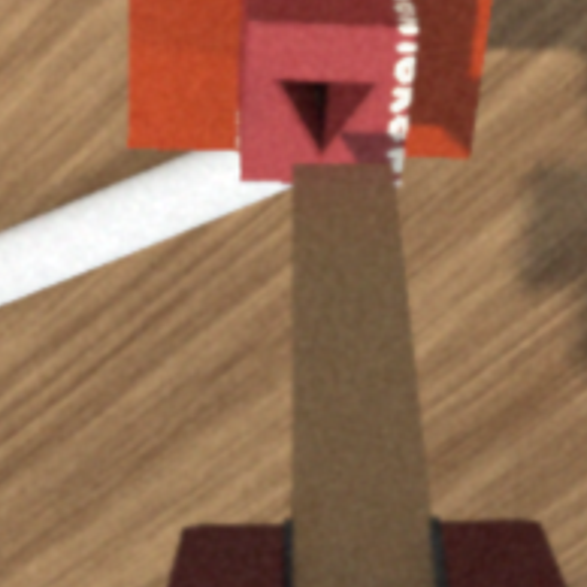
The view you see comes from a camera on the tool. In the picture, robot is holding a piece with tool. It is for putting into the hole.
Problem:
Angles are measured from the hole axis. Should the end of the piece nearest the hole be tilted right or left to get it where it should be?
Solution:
left
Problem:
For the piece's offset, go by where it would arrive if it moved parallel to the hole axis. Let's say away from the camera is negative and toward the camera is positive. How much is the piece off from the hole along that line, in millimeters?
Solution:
-1.4 mm
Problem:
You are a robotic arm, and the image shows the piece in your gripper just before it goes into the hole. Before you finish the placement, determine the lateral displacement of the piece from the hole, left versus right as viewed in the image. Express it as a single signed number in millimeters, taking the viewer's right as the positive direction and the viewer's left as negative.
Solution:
+0.7 mm
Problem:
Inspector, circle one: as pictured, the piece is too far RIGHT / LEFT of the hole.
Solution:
Right
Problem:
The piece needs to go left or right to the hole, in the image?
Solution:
Left
